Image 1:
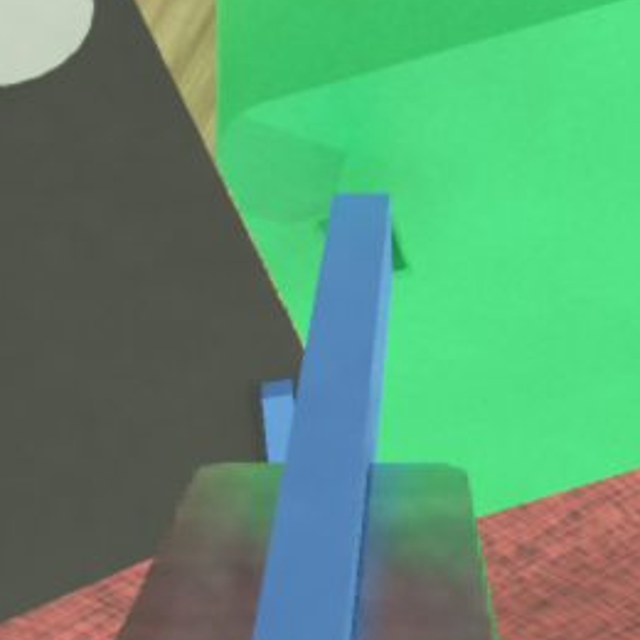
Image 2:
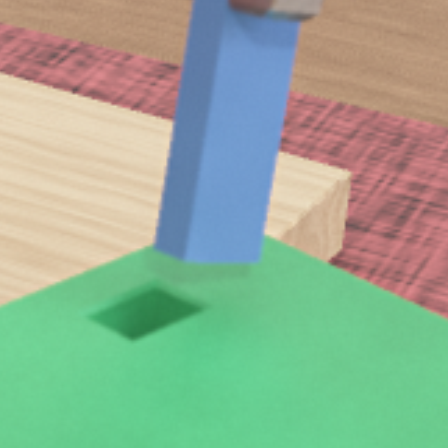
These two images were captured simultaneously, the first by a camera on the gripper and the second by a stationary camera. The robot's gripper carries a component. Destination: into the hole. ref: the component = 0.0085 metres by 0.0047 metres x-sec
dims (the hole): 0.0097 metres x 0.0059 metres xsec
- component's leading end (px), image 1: (362, 236)
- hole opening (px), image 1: (363, 249)
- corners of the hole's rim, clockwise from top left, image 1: (317, 224), (382, 205), (408, 272), (345, 291)
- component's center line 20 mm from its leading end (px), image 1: (336, 435)
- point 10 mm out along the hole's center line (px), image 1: (376, 350)
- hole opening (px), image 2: (145, 309)
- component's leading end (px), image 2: (206, 256)
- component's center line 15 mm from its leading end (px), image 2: (233, 91)
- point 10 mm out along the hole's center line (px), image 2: (155, 208)
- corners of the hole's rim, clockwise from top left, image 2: (83, 313), (157, 281), (206, 305), (132, 338)
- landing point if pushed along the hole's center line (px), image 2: (202, 293)
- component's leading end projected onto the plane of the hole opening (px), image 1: (358, 200)
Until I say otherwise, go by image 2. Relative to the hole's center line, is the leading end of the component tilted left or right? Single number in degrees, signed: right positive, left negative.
-3
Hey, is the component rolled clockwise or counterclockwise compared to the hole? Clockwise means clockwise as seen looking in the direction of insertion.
clockwise
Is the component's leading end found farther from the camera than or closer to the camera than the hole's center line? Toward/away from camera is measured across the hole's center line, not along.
farther
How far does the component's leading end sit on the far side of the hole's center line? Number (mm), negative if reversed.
+4.2
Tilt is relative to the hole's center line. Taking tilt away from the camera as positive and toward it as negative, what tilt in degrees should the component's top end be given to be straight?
-16°
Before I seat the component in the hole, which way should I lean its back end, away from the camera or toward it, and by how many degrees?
Toward the camera, by 16 degrees.
